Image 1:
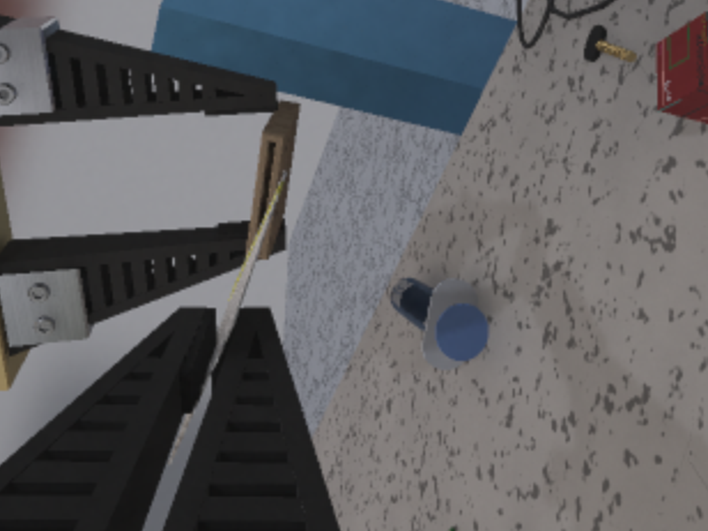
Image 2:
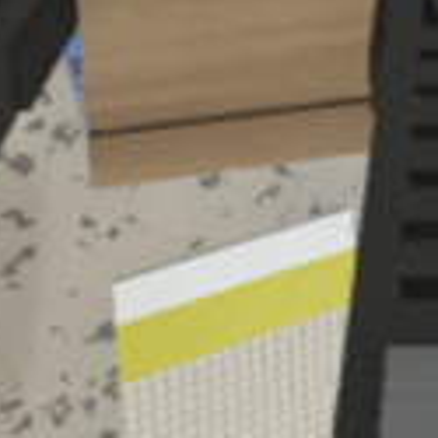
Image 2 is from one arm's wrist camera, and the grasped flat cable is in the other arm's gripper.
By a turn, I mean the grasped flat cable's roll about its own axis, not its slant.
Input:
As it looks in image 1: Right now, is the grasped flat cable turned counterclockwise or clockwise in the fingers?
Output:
clockwise
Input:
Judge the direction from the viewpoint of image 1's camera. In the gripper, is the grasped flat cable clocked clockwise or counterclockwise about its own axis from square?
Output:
clockwise
